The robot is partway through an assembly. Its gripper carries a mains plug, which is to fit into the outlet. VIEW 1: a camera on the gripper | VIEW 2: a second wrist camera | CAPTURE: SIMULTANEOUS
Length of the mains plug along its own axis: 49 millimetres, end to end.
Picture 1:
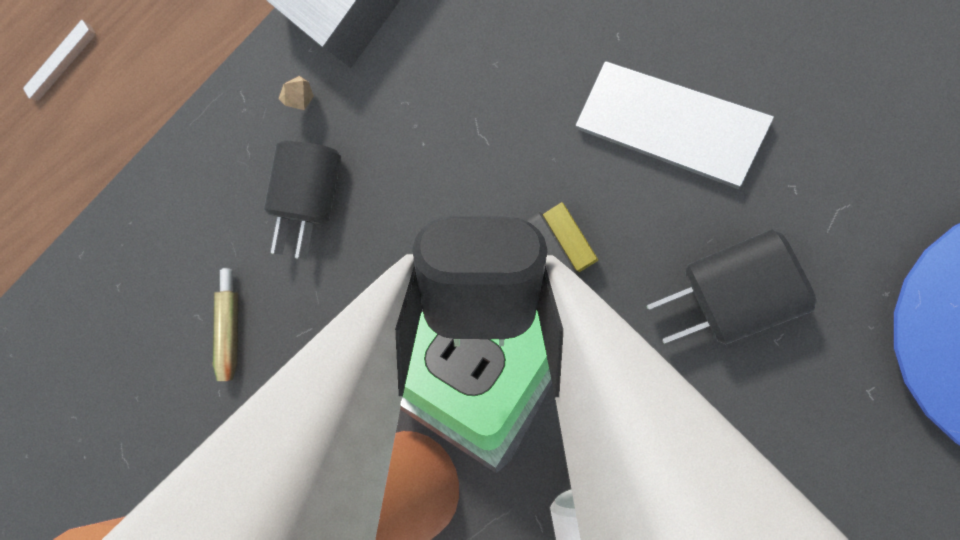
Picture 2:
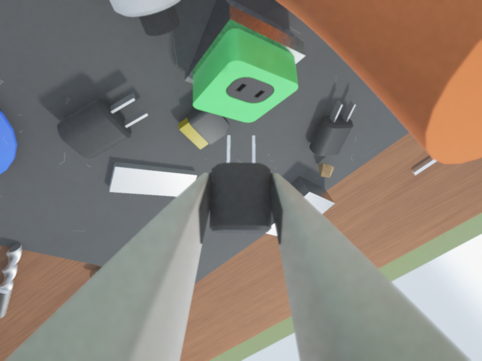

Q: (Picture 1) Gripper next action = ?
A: Tilt the mains plug's rear end 3° left, pivoting on its tip. Twist it 33° clockwise, as seen from its rear end. Move the mains plug 5.6 mm left and 6.9 mm away from the camera. Then guide it straight in.
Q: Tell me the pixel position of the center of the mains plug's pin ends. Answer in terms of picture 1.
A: [479, 336]
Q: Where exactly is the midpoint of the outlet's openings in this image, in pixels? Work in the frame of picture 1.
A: [464, 358]
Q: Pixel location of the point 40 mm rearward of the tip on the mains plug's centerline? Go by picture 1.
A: [479, 266]
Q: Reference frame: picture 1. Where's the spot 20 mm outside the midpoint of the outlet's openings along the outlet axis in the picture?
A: [460, 334]
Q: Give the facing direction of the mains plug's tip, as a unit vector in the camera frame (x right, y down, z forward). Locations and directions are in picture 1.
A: [0.00, 0.51, 0.86]
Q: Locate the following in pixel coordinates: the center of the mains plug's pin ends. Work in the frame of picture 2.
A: [241, 137]
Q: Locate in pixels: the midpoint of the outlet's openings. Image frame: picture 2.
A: [250, 91]
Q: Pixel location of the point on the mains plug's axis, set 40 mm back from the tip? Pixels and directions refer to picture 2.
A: [240, 213]
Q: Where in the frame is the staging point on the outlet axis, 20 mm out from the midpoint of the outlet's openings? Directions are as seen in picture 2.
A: [252, 122]
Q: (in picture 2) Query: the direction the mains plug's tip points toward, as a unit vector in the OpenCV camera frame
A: [0.01, -0.96, 0.29]
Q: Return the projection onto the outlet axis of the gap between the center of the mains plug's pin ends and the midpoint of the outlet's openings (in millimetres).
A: 31.7 mm
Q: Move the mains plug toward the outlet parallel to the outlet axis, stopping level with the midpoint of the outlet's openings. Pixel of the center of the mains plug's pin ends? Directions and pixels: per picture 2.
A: [238, 85]
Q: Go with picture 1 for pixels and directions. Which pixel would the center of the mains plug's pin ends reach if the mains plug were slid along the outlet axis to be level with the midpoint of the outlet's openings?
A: [483, 375]
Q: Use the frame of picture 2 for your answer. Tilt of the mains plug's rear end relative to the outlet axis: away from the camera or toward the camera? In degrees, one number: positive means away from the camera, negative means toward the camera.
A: 0
